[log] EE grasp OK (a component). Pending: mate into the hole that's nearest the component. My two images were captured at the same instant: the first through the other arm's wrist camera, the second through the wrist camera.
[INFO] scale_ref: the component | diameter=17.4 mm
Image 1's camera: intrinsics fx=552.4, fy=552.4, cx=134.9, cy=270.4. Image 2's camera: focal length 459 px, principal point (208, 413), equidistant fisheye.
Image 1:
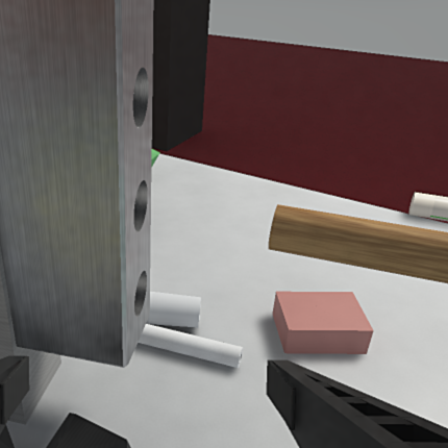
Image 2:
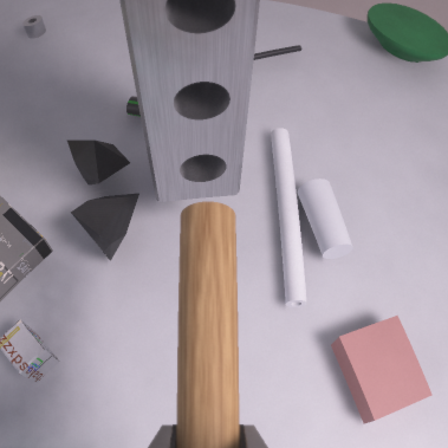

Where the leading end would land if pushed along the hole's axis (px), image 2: (192, 102)

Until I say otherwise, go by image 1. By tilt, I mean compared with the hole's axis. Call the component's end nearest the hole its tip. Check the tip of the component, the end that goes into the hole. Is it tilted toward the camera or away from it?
Away from it

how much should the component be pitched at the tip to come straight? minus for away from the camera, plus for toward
+6°

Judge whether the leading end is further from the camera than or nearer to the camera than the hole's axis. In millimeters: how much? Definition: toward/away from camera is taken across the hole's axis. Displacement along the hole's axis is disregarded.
Nearer, 3.2 mm
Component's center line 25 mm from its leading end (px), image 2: (208, 287)
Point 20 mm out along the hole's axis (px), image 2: (207, 138)
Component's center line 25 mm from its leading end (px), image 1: (342, 239)
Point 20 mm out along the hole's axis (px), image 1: (189, 212)
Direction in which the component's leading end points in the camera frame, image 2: [0.00, -0.99, 0.12]
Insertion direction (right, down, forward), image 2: [-0.11, -0.99, 0.12]
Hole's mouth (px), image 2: (201, 101)
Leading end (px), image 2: (208, 216)
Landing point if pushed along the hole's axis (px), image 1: (138, 210)
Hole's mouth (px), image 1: (140, 206)
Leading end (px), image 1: (273, 227)

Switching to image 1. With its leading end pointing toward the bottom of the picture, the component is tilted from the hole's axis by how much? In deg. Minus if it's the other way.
-3

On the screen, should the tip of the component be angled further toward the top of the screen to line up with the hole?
No

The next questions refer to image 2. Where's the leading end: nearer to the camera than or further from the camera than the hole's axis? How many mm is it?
Nearer, 0.3 mm
